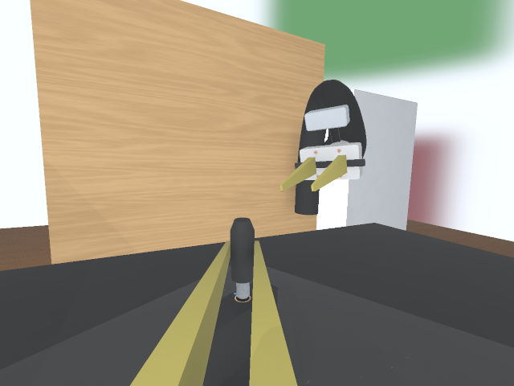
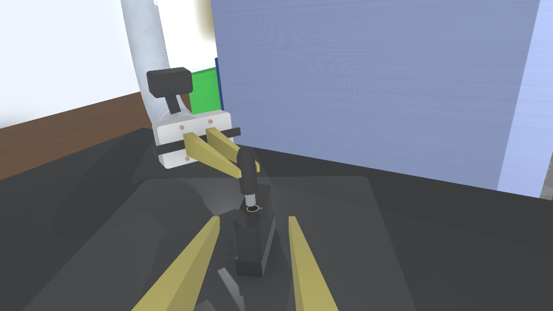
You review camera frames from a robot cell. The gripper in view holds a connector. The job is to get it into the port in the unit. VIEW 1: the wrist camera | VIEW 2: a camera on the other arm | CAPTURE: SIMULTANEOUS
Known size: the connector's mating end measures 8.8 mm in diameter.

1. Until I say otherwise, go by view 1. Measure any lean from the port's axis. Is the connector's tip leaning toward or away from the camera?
It's leaning away from the camera.
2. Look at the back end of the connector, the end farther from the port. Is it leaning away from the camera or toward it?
Toward it
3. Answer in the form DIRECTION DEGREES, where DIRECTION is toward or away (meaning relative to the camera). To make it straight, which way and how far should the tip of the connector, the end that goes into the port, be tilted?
toward 3
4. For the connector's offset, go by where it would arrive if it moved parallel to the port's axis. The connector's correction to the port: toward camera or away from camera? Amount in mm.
Away from camera, 2.4 mm.
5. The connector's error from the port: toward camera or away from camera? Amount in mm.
Toward camera, 2.4 mm.
